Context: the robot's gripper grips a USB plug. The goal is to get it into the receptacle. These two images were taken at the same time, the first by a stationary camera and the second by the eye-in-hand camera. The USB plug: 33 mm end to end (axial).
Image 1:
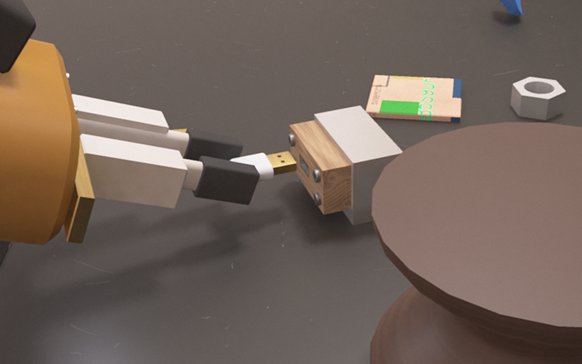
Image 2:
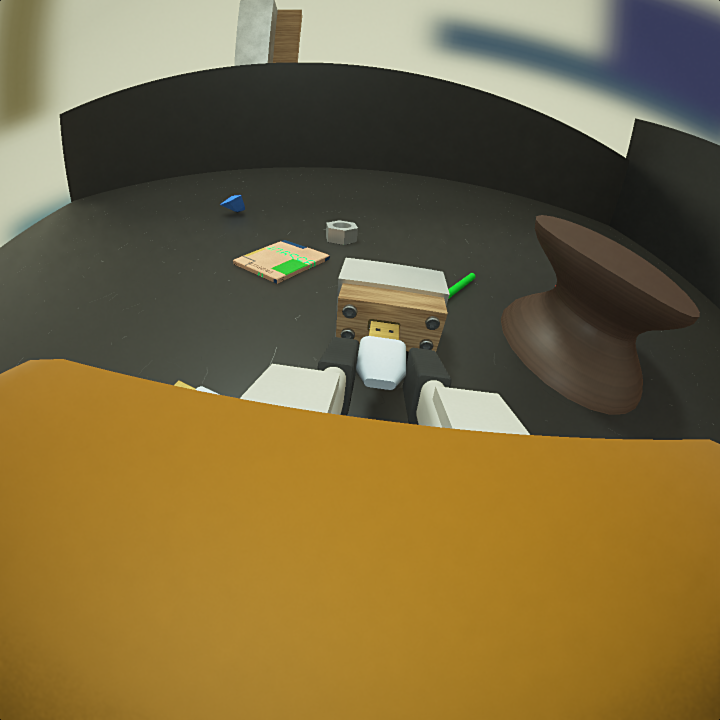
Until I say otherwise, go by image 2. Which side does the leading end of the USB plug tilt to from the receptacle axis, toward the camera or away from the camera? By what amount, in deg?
0°

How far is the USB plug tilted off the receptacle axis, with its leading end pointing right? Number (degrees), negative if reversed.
0

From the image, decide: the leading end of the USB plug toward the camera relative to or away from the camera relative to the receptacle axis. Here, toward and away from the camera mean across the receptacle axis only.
Toward
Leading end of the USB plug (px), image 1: (292, 160)
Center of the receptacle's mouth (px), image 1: (304, 165)
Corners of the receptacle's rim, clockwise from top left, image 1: (299, 155), (308, 167), (308, 176), (300, 164)
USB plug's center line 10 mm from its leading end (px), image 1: (272, 164)
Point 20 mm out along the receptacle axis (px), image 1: (264, 173)
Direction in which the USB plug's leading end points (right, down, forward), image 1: [0.95, -0.20, 0.25]
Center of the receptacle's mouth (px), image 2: (383, 326)
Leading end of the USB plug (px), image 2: (384, 326)
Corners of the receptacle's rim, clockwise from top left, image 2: (370, 320), (398, 324), (396, 333), (369, 329)
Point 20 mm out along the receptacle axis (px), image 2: (381, 356)
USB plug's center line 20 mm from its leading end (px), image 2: (382, 358)
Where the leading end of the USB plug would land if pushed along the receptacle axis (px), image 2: (384, 319)
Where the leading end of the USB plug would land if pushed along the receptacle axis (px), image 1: (303, 158)

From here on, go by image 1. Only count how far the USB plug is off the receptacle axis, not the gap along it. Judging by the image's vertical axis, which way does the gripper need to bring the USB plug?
Down

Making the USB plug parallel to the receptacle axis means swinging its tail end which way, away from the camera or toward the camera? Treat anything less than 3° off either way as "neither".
neither
